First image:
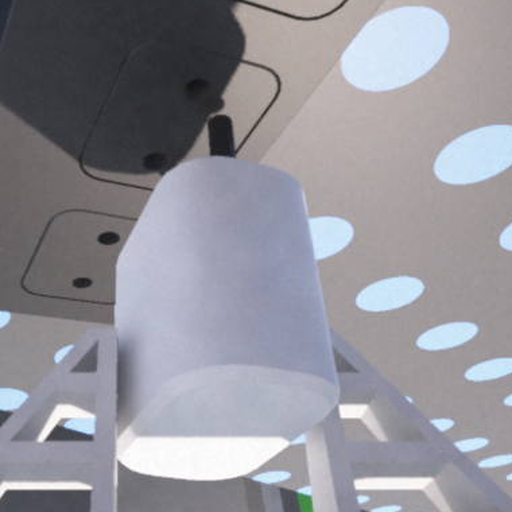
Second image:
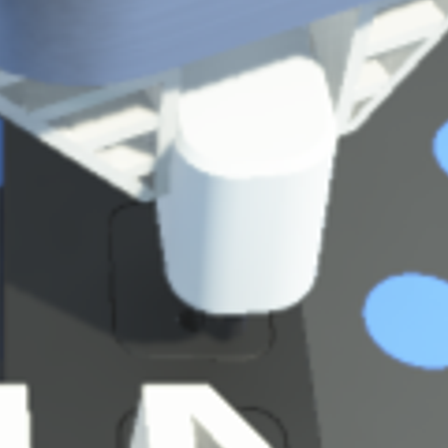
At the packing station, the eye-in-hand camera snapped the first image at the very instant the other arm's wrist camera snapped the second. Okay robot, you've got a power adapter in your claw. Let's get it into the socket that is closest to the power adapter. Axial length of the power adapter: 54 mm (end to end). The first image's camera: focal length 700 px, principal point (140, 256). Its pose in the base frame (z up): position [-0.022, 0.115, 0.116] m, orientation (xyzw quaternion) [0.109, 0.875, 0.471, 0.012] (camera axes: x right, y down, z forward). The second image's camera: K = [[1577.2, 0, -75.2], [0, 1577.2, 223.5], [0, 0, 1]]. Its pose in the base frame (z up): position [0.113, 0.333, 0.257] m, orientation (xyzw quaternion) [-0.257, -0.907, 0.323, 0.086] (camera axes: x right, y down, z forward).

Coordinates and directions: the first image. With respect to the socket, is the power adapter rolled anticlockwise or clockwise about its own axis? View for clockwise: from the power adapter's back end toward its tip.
anticlockwise

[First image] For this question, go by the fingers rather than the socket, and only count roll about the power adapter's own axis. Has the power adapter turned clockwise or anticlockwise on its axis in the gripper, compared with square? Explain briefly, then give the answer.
Across its tip, its midline runs from (188, 154) to (209, 159)
Square in the fingers, that would run from (187, 157) to (210, 157)
So it's rolled about 19° clockwise
Final answer: clockwise

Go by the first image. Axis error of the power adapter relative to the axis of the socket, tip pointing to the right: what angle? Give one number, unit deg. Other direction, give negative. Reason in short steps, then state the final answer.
Tip at (199, 157)
50 mm back along its center line: (216, 408)
If it were straight, that would be at (242, 411)
The difference has a component of 25.7 px to the left
At about 6.88 px/mm, that's 25.7 / 6.88 = 3.7 mm
Its back end leans asin(3.7 / 50) = 4° that way, so its tip points to the right
Final answer: 4

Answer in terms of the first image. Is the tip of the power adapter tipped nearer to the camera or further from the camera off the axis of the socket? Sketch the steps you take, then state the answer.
If it were straight, the power adapter would be seen about 49° from end-on
It's seen about 46° from end-on
Its back end leans 49 - 46 = 3° nearer to the camera, so its tip points further from the camera
Final answer: further

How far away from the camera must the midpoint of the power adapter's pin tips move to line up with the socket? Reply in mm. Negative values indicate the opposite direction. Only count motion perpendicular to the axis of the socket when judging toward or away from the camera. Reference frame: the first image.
-6.3

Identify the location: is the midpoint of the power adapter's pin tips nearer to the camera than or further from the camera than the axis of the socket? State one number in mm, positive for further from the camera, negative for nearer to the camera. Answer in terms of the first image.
6.3
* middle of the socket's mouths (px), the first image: (175, 127)
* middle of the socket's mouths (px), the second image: (188, 277)
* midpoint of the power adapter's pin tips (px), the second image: (226, 286)
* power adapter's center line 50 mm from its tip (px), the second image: (242, 94)
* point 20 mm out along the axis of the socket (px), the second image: (202, 207)
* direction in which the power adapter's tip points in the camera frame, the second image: [0.10, 0.63, 0.77]
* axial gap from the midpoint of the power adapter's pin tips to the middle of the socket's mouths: 2.4 mm
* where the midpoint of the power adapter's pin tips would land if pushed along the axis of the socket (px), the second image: (224, 294)
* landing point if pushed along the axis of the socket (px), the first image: (197, 147)

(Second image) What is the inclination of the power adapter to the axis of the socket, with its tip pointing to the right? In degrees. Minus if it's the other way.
5
